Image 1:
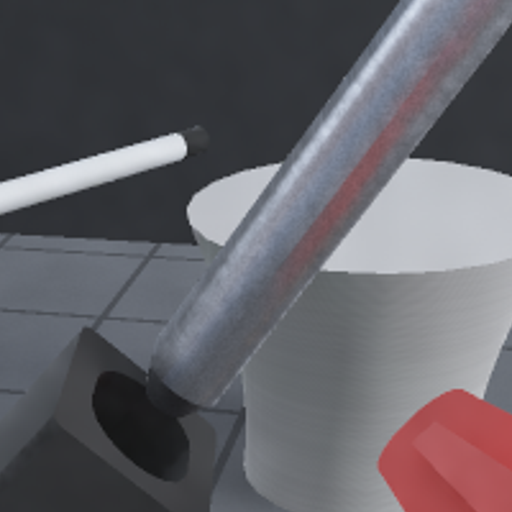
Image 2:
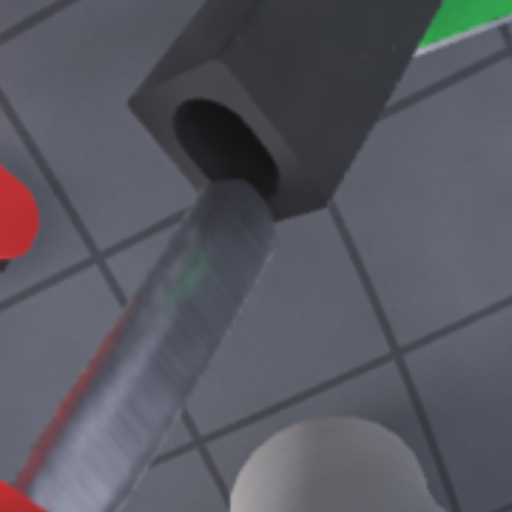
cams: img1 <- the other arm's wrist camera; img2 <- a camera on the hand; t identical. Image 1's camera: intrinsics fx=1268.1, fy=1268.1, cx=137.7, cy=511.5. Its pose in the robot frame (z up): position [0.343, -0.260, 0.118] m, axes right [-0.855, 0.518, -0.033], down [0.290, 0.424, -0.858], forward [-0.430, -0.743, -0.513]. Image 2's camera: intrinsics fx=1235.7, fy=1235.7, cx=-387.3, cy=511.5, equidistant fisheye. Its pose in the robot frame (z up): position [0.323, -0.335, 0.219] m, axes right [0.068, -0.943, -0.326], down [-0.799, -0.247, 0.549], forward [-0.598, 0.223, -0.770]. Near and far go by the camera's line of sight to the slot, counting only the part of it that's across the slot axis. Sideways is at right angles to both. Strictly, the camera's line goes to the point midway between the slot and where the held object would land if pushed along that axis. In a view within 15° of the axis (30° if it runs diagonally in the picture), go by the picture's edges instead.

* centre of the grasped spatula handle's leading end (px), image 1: [166, 396]
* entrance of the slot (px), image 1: [142, 424]
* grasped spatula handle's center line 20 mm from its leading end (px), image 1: [268, 259]
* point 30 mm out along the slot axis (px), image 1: [336, 225]
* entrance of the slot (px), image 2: [226, 151]
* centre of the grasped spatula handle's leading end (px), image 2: [248, 203]
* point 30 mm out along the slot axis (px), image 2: [119, 302]
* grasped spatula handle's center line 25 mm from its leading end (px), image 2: [176, 321]
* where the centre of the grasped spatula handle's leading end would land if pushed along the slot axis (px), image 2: [251, 198]
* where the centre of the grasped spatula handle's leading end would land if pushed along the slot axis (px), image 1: [160, 403]

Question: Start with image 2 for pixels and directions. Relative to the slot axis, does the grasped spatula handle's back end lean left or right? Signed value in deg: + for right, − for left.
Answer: +1.8

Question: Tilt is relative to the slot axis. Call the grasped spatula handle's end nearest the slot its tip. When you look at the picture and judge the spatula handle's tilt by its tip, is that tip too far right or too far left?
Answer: The tip is too far left.

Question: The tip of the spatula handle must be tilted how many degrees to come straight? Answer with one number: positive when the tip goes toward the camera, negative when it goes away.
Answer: +7.0°

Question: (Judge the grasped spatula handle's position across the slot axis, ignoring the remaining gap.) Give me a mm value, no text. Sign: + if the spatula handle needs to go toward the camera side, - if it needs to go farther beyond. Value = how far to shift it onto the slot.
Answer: 4.8

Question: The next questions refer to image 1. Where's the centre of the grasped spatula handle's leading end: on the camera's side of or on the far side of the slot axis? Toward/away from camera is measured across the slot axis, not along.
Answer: far side

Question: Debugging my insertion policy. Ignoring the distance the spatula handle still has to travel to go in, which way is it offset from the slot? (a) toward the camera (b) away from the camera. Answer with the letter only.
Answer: b
